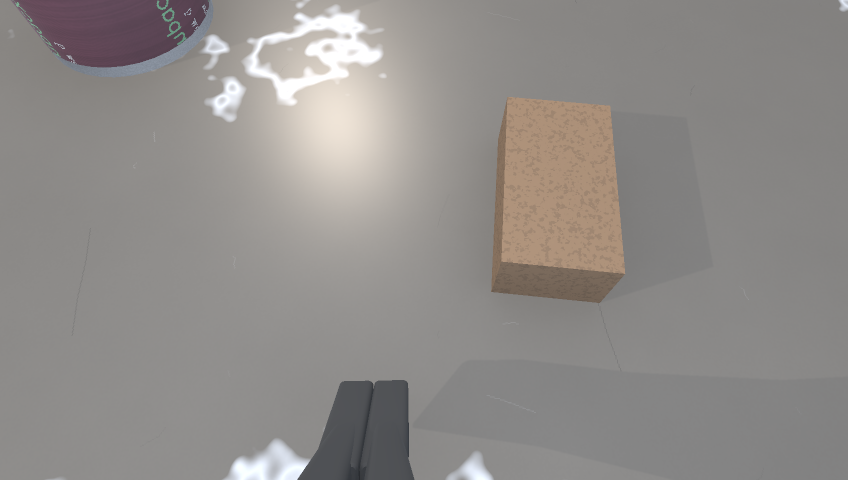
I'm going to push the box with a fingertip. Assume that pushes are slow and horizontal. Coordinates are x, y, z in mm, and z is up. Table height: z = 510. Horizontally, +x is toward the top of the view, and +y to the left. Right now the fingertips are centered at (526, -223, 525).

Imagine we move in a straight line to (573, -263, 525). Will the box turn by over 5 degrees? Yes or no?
No
